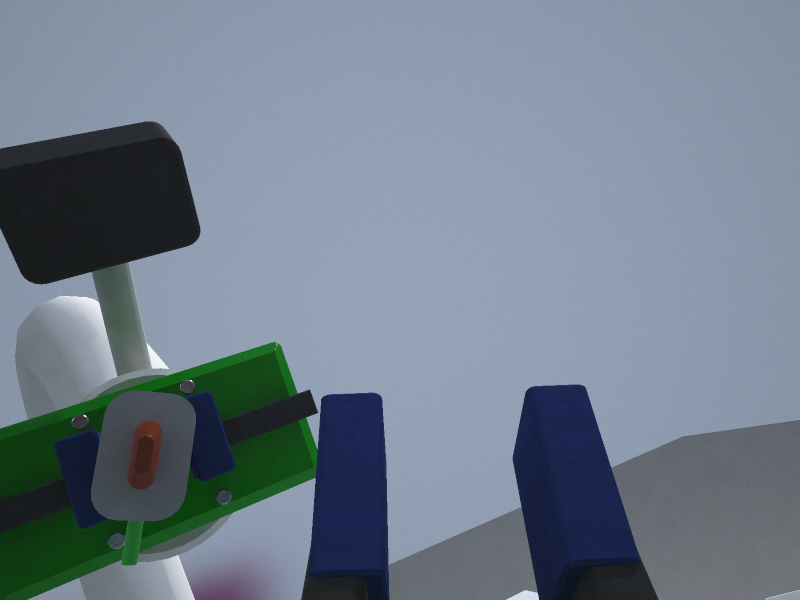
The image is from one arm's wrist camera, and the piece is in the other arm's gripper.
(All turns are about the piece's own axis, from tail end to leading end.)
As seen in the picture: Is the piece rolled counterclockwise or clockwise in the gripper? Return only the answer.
Clockwise
